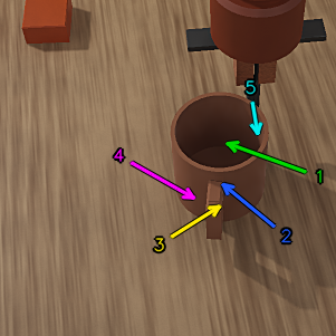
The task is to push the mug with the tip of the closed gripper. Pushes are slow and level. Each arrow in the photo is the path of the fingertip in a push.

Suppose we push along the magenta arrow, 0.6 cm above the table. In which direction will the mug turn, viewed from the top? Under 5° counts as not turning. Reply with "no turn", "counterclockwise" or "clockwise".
counterclockwise
